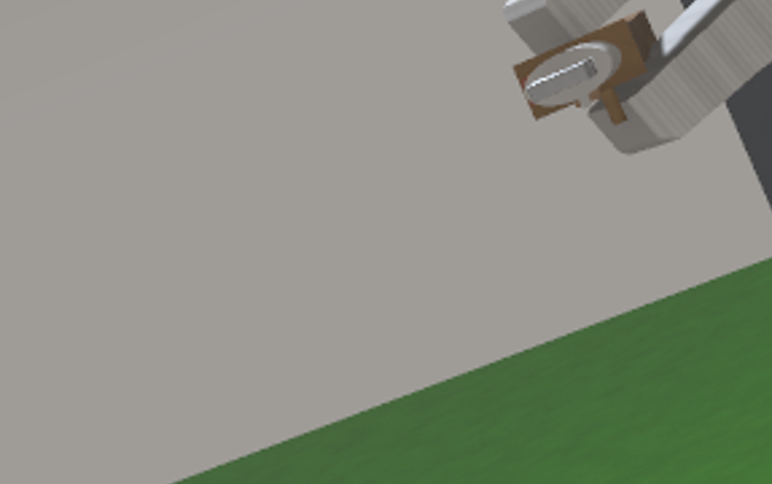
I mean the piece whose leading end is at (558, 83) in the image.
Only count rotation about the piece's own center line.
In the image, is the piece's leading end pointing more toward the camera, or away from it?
toward
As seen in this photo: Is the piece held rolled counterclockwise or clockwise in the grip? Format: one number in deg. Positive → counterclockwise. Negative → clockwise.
-16
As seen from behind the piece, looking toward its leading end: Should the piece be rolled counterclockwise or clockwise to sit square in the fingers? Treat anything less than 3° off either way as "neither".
clockwise
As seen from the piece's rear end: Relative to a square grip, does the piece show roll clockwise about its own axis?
no
